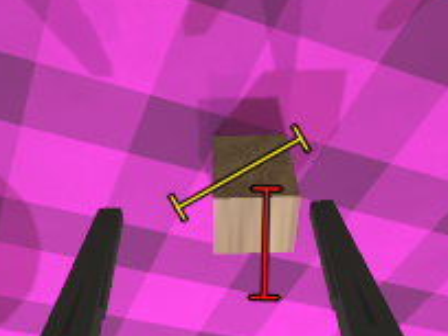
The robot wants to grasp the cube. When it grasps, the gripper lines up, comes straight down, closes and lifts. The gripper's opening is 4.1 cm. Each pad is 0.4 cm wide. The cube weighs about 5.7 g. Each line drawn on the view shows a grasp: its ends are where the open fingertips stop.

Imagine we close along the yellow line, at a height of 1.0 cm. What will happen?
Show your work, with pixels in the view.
Open fingertips: [177, 207] and [300, 138]
Way in: clear.
The fingers overlap it by 1.1 cm from their tips.
They meet a corner or a slope.
That's too steep for friction to hold.
Answer: It slips out as the fingers close.
